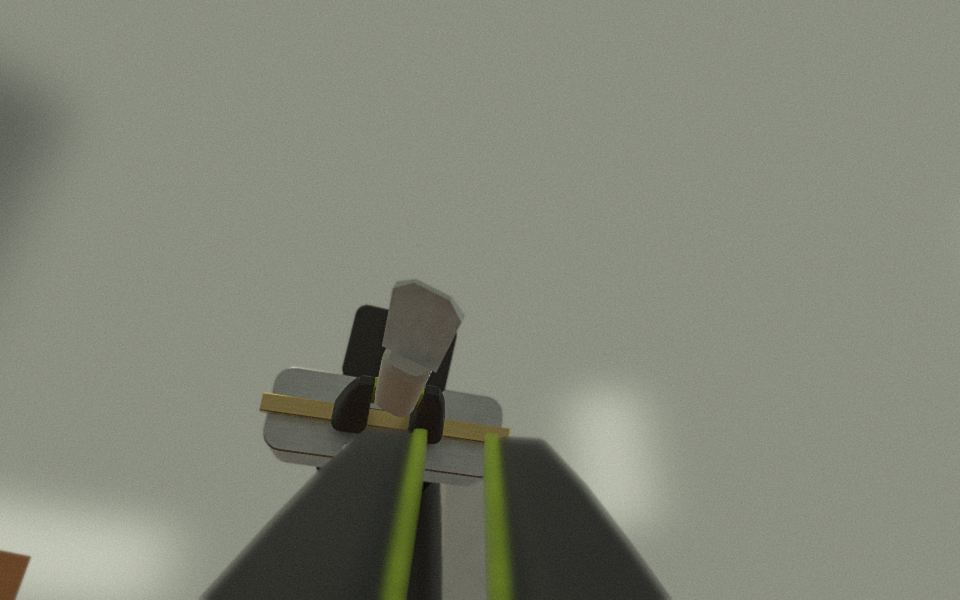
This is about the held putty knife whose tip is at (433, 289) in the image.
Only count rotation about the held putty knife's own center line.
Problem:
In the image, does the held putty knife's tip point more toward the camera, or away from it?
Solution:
Toward
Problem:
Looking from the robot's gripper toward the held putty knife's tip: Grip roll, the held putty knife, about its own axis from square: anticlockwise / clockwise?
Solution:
Anticlockwise
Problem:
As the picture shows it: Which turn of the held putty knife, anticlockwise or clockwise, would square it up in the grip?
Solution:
Anticlockwise
